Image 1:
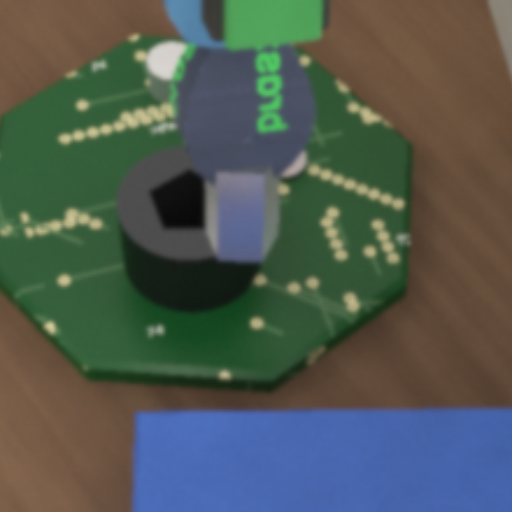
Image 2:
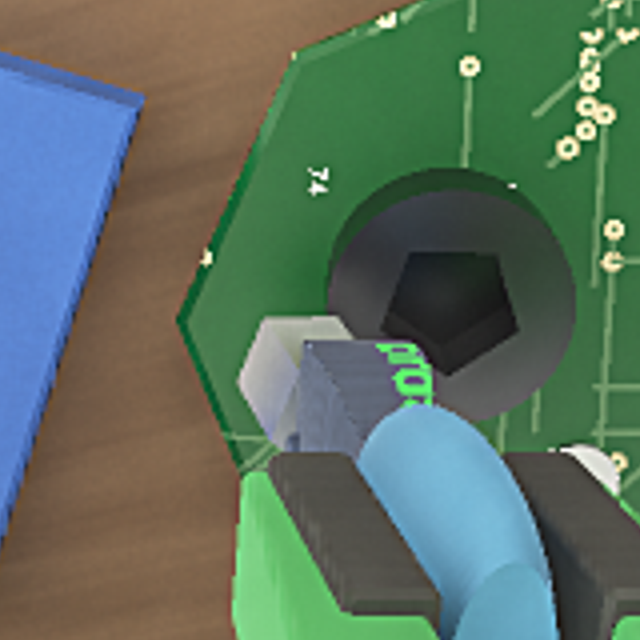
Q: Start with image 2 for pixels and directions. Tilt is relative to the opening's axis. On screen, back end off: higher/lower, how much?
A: Lower, 4.8°
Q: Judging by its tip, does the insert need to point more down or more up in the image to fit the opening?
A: down
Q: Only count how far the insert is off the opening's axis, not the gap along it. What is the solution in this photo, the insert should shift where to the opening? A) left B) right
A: B
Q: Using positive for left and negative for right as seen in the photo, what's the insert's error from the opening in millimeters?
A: +12 mm
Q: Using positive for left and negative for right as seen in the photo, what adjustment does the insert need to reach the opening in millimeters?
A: -12 mm
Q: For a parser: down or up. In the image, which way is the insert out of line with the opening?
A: down
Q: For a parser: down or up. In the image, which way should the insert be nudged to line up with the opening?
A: up
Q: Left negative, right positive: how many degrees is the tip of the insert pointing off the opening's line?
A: -13.1°
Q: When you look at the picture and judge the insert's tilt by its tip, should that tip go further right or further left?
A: The tip should go further right.
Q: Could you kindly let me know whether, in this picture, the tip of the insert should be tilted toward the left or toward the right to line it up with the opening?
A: The tip should be tilted toward the right.
